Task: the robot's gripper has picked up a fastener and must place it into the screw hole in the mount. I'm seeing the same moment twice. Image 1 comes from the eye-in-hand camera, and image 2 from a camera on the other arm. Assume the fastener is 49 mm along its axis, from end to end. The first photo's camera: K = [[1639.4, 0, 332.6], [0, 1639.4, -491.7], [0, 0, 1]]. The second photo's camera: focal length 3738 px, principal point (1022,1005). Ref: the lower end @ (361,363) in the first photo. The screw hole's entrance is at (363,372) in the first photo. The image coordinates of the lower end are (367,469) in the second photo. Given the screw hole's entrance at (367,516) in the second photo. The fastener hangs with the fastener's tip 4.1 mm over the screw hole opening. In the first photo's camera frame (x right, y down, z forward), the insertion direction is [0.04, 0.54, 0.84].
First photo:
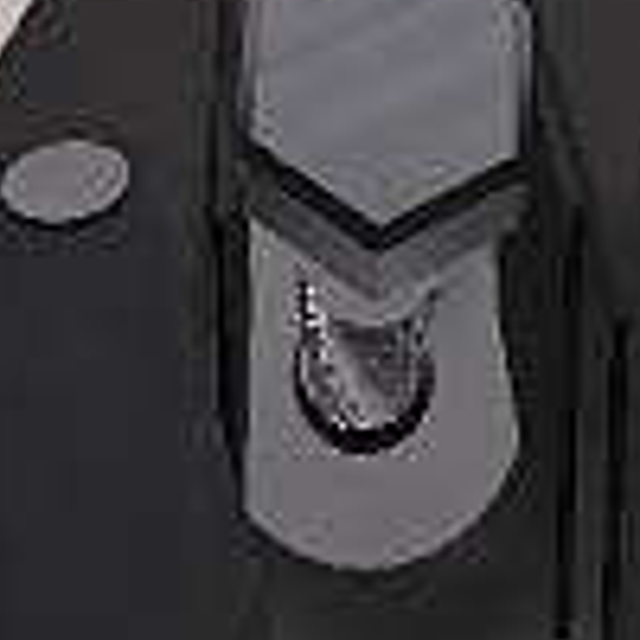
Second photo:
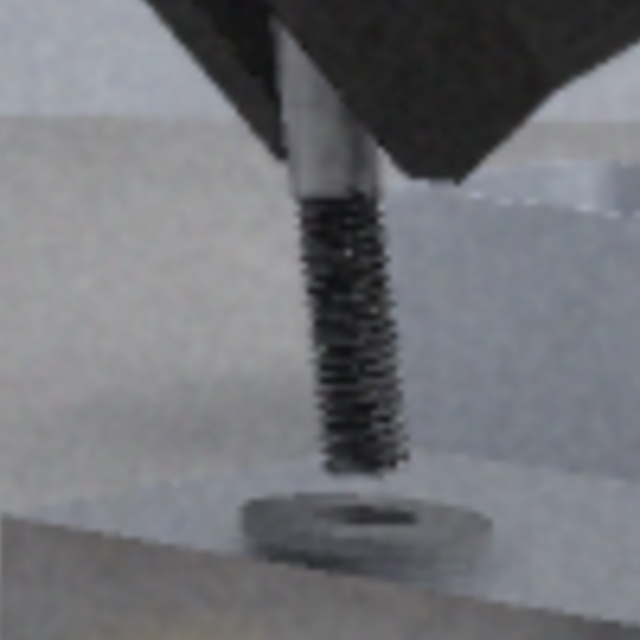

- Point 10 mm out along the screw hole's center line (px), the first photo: (358,357)
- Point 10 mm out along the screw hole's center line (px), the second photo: (372,402)
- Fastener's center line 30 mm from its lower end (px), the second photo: (329,120)
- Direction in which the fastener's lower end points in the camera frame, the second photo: [0.05, 0.94, 0.33]
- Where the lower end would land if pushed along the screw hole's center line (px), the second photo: (366,516)
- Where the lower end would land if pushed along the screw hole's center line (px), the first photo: (362,369)
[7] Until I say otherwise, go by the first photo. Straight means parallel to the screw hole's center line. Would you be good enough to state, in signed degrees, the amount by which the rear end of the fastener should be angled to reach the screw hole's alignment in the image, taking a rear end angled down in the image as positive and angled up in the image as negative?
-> +8°
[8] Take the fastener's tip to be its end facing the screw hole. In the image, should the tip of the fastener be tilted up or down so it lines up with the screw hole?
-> up
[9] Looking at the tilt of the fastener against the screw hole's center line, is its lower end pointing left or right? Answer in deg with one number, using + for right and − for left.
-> -3
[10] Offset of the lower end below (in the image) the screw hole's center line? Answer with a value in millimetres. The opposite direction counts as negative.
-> 0
